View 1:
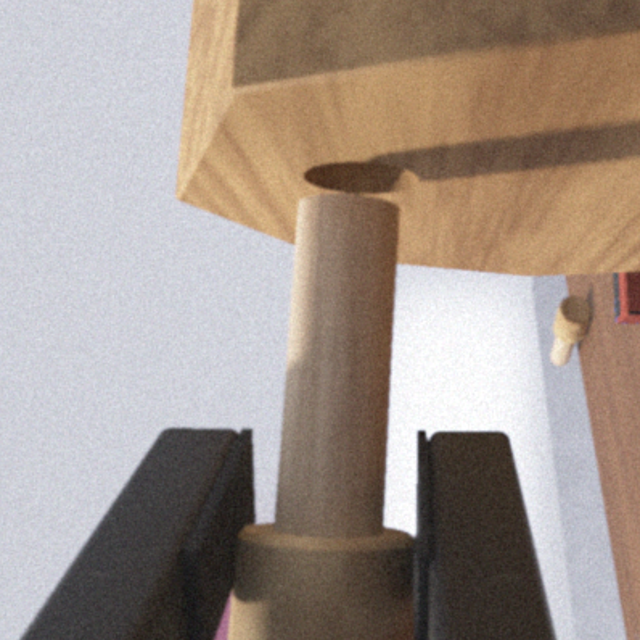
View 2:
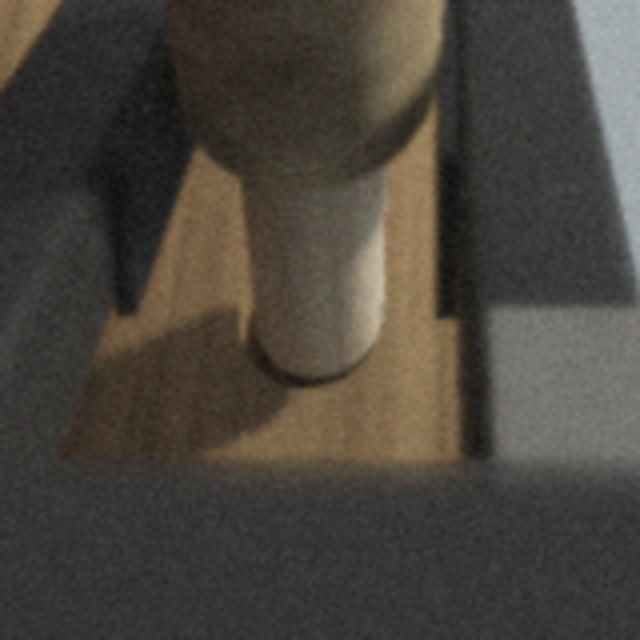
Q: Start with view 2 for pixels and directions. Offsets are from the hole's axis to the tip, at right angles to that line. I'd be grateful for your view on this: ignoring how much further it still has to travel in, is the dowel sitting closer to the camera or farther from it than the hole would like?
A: closer
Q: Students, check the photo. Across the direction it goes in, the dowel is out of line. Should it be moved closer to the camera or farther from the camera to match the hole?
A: Farther
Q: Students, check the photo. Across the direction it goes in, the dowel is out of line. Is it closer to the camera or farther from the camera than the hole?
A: Closer
